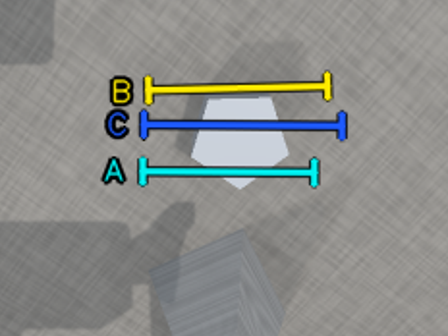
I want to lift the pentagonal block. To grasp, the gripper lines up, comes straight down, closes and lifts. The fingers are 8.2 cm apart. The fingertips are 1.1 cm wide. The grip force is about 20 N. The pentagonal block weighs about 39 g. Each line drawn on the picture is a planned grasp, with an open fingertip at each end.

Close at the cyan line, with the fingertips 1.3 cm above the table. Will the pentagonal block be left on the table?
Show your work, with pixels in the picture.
Open fingertips: (142, 171) and (314, 172)
Way in: clear.
The fingers overlap it by 2.3 cm from their tips.
They only catch its edge, so the first finger pushes it aside.
Answer: Yes
